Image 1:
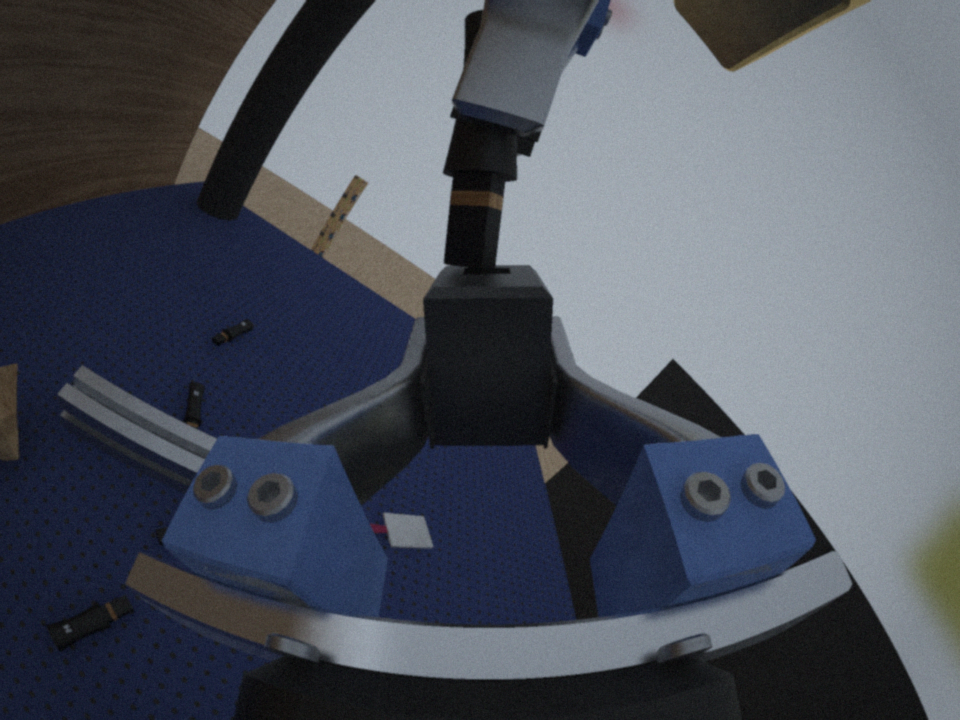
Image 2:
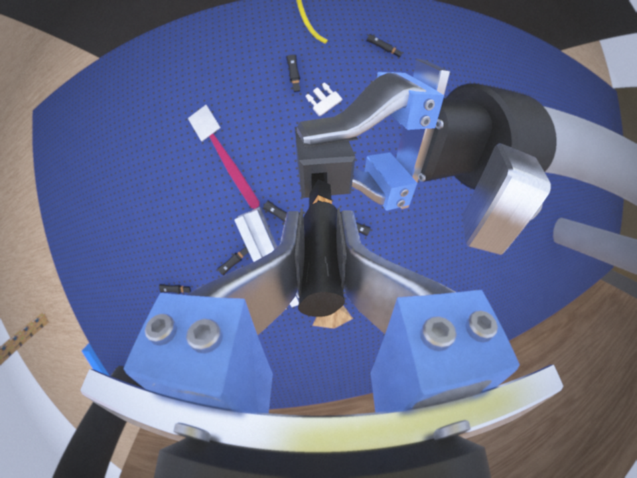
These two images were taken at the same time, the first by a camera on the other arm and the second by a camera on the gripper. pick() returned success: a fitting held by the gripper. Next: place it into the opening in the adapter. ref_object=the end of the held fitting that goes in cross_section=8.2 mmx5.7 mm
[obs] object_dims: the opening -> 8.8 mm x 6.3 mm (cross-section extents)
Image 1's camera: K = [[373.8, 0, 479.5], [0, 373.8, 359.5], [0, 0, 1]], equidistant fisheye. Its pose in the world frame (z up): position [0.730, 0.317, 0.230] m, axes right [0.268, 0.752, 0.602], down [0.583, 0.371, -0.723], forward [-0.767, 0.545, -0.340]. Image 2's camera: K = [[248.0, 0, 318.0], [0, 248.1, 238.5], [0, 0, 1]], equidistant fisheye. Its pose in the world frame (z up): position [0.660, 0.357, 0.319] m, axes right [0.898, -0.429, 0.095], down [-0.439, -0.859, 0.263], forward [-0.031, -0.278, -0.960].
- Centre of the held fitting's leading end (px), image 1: [469, 266]
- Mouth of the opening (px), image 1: [486, 270]
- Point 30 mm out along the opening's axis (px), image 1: [484, 112]
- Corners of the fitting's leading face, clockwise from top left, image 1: [444, 264], [459, 264], [494, 269], [480, 269]
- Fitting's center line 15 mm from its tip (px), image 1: [478, 188]
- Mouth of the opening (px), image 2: [319, 181]
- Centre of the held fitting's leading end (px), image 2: [319, 188]
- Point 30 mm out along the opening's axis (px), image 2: [331, 241]
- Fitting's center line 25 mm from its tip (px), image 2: [320, 231]
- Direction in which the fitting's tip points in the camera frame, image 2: [0.00, -0.72, 0.69]
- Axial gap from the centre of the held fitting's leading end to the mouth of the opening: 0.8 mm
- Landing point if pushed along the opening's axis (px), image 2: [319, 187]
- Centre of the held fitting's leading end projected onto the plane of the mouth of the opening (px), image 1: [469, 270]
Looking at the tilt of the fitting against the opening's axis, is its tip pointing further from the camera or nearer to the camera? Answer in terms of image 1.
Nearer
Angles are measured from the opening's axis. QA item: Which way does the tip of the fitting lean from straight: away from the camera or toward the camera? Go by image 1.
The tip leans 7° toward the camera.
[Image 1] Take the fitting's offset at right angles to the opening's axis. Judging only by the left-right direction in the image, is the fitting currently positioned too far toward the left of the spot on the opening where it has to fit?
Yes
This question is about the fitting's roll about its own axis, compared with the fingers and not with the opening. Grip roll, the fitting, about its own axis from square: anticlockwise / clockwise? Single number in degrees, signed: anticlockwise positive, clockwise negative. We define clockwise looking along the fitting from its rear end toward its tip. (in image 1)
-28
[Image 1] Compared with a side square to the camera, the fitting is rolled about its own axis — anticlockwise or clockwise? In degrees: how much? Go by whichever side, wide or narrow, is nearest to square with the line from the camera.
29 deg clockwise
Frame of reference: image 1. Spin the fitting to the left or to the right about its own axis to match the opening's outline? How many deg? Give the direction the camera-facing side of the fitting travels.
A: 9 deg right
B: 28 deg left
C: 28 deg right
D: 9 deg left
C
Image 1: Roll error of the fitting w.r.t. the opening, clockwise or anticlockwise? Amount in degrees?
28 deg clockwise
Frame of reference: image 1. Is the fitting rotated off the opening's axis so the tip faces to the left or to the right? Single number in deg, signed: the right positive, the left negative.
-7
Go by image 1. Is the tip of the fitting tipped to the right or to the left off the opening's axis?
Left
